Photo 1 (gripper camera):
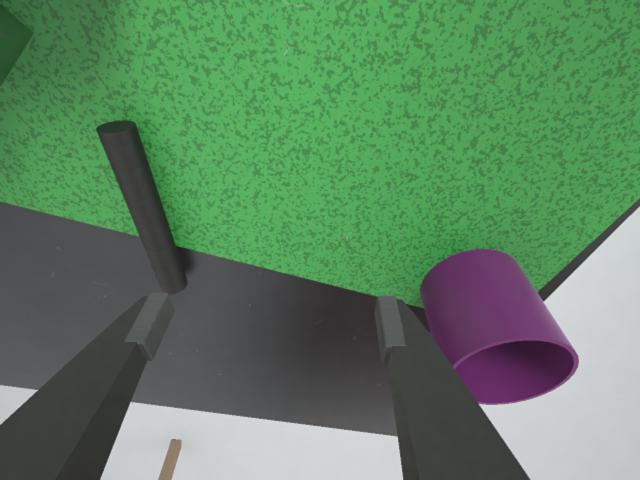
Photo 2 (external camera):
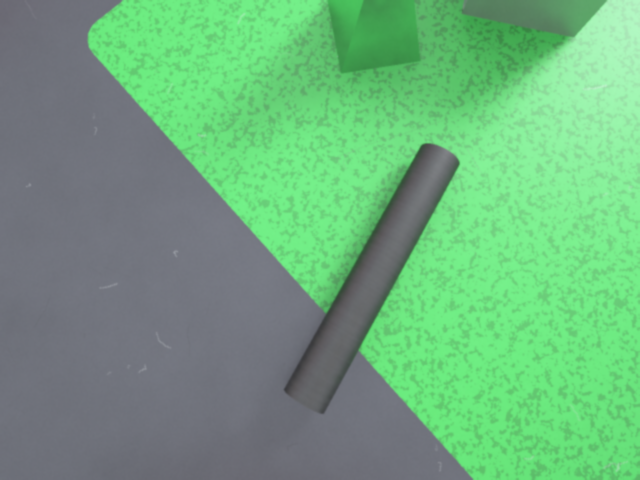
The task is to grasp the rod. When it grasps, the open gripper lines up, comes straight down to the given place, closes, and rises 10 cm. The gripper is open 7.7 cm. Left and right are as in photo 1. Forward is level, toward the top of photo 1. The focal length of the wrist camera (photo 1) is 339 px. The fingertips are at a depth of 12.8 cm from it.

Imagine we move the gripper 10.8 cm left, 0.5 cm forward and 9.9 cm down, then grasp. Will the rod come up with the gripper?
No

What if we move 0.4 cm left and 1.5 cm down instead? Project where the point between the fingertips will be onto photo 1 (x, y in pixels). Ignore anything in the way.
(268, 275)

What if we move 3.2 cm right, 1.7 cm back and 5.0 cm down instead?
(350, 252)
